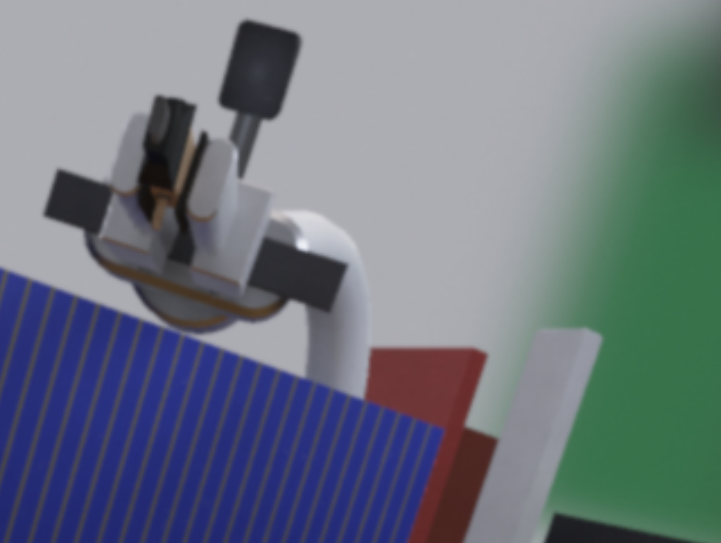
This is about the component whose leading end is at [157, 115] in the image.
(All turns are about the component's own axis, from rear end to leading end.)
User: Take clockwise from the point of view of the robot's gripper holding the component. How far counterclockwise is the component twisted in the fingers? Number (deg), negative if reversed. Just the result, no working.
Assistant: -4
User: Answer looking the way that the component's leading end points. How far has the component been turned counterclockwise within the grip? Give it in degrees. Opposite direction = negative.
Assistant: -4
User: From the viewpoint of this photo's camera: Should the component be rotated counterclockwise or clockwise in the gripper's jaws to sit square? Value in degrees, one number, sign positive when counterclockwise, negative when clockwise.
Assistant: -4
